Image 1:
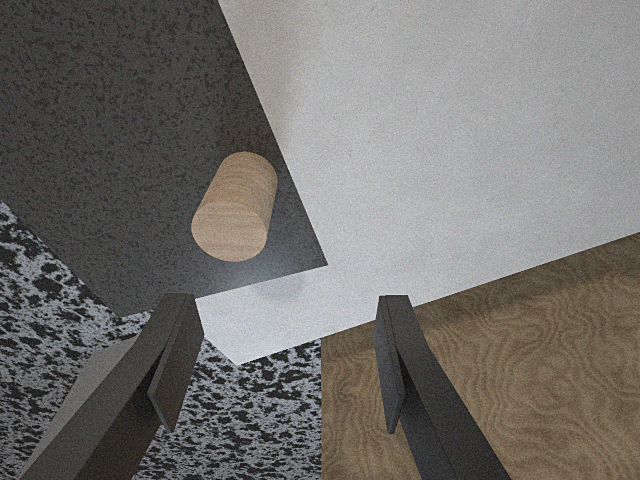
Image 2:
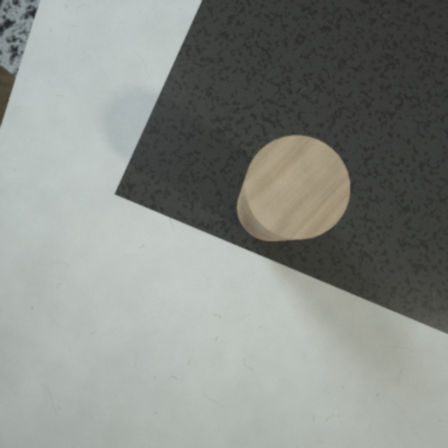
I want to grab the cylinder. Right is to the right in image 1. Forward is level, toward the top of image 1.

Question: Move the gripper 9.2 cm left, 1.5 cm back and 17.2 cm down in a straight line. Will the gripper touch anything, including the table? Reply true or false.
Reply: true
